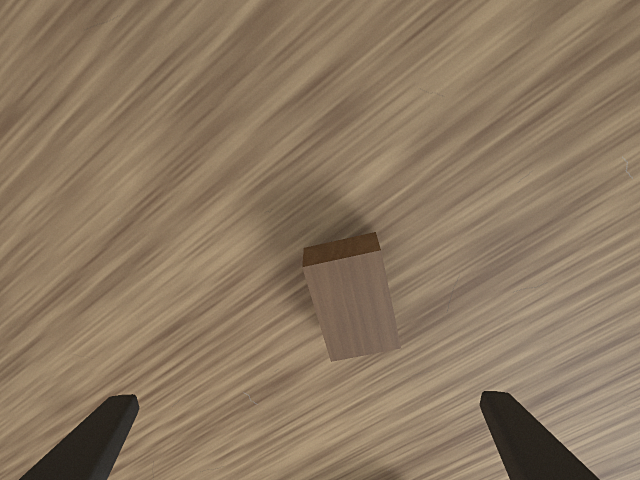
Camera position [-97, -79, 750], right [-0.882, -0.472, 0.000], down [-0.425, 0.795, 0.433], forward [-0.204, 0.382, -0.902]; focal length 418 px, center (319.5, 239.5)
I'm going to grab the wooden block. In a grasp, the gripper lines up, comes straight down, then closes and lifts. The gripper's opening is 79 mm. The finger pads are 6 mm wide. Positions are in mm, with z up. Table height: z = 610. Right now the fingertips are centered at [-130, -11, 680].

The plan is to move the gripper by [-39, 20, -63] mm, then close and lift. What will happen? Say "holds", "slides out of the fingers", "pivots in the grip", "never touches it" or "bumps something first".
slides out of the fingers
